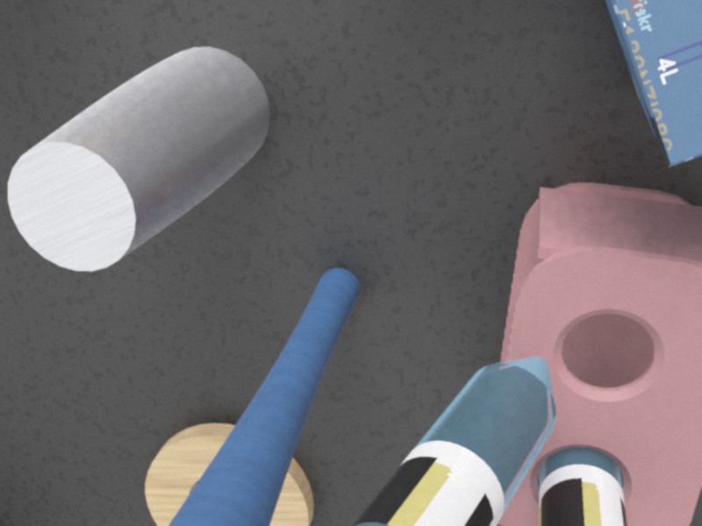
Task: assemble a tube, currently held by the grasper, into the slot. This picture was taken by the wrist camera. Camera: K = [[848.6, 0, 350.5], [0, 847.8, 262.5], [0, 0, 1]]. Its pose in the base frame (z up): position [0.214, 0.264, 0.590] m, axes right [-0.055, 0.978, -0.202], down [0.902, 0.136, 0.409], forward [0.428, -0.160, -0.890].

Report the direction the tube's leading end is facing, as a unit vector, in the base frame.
[-0.03, 0.31, -0.95]

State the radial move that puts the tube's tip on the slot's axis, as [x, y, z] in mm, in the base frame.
[-2.5, 16.1, 0.0]

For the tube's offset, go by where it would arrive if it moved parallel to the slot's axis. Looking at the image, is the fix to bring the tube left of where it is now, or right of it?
The fix is to bring it right.

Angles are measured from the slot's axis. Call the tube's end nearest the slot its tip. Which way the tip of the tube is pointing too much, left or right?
It points too much to the right.

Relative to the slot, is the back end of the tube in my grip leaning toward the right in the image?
No

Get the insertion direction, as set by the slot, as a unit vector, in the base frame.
[0.00, 0.00, -1.00]

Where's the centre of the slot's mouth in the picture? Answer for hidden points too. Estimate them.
(608, 356)

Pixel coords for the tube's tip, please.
(537, 366)

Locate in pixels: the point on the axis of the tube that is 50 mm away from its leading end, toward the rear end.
(453, 487)

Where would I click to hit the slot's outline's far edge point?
(609, 394)

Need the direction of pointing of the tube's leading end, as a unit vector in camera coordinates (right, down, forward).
[0.50, -0.37, 0.78]

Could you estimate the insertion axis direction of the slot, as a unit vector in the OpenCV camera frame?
[0.20, -0.41, 0.89]

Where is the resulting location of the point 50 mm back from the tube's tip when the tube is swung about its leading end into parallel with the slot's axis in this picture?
(536, 505)

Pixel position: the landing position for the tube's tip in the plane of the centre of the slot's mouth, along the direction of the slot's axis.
(538, 355)

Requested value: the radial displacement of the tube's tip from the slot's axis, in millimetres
16.3 mm

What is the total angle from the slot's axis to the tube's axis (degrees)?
18°
